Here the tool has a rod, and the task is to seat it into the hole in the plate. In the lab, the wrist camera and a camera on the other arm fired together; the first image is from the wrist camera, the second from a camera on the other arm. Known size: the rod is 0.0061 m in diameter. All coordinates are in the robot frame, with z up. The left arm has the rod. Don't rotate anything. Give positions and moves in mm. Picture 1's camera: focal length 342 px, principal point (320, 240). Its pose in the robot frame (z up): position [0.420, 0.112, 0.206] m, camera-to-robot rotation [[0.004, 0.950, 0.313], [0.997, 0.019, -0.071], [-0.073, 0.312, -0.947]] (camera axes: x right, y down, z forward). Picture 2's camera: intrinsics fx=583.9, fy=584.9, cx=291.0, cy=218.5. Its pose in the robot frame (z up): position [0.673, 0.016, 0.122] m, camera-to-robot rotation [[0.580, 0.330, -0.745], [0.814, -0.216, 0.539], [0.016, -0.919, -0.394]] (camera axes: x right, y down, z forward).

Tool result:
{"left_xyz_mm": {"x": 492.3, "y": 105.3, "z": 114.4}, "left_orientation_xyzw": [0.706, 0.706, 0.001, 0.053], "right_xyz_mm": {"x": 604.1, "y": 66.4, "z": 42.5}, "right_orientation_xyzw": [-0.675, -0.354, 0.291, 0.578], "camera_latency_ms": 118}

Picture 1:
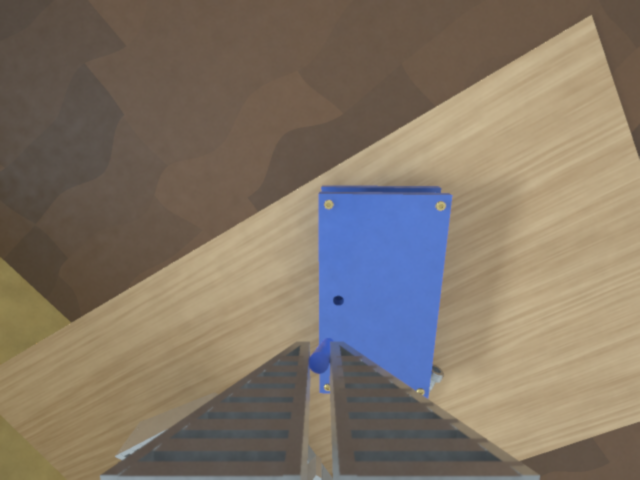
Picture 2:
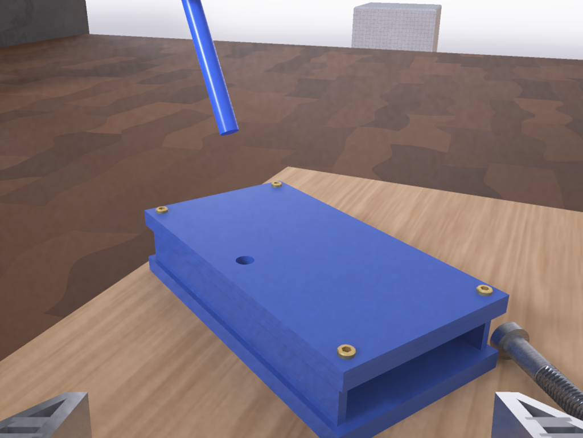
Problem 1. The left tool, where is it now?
{"x": 492.3, "y": 105.3, "z": 114.4}
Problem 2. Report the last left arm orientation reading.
[0.706, 0.706, 0.001, 0.053]
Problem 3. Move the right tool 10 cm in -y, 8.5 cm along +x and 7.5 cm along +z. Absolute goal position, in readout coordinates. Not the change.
{"x": 689.1, "y": -33.6, "z": 117.5}
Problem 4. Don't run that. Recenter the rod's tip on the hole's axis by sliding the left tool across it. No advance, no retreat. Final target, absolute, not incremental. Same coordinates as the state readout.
{"x": 494.4, "y": 108.9, "z": 114.4}
